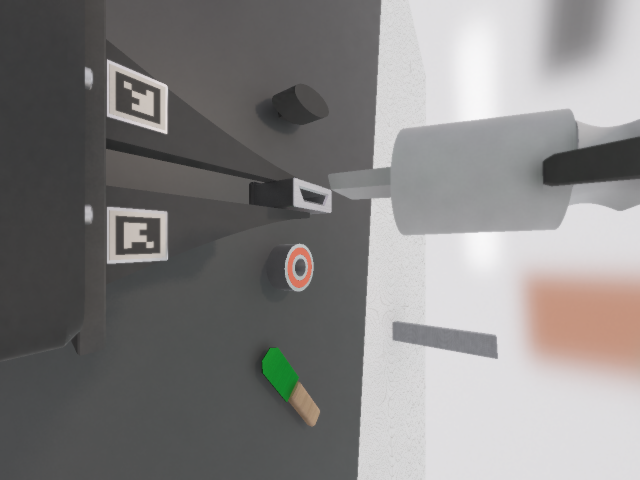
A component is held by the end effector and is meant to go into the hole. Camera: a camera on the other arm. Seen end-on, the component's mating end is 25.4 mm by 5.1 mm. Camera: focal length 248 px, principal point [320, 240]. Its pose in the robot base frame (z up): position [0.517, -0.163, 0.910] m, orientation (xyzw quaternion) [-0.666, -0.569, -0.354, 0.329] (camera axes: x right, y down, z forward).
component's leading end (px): [342, 189]
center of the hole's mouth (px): [315, 197]
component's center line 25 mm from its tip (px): [401, 184]
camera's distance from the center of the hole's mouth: 13.7 cm
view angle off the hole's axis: 57 degrees
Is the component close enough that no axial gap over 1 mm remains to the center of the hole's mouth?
no
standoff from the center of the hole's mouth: 26.2 mm
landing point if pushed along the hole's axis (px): [293, 195]
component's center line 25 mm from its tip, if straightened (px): [401, 181]
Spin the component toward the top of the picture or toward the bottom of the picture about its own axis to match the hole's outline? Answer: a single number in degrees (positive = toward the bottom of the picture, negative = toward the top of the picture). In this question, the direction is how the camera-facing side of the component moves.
4
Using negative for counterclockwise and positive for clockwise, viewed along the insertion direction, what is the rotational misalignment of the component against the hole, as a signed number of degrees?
+4°
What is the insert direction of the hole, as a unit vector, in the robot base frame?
[-0.03, 0.01, -1.00]
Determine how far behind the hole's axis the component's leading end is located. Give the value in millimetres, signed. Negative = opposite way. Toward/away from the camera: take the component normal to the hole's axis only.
-18.4
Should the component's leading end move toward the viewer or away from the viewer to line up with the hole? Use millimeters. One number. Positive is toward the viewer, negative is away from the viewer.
-18.4
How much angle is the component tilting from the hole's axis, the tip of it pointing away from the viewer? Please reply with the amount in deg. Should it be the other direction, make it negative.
1
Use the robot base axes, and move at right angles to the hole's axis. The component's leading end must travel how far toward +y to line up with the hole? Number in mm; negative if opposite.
18.5
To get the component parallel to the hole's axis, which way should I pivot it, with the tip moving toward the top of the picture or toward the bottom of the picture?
down
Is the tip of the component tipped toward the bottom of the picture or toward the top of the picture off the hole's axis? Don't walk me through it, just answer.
up
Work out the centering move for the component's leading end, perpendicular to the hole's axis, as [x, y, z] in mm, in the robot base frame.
[0.8, 18.5, 0.2]
